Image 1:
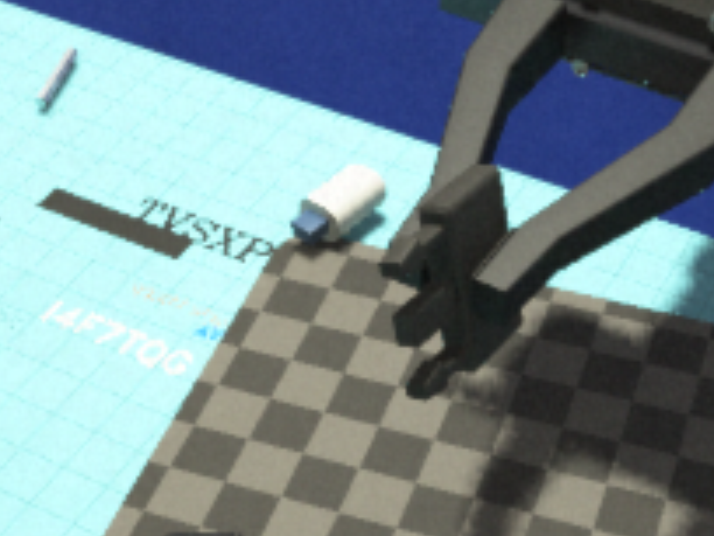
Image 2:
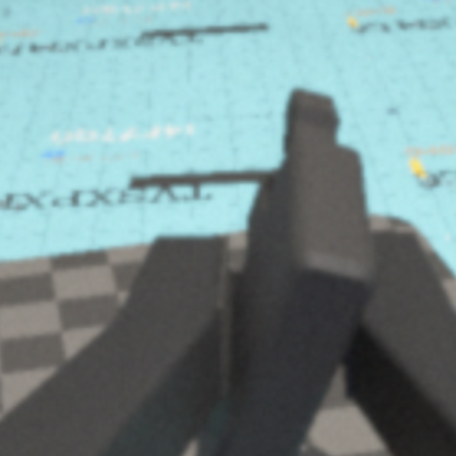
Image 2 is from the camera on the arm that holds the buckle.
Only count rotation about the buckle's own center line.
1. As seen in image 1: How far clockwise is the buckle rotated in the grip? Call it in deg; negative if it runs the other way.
-18
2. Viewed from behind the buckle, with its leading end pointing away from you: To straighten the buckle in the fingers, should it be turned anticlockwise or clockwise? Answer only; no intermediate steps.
Anticlockwise
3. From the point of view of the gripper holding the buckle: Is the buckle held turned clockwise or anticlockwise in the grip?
Clockwise
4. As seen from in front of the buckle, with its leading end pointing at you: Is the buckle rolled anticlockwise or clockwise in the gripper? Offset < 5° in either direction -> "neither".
Anticlockwise
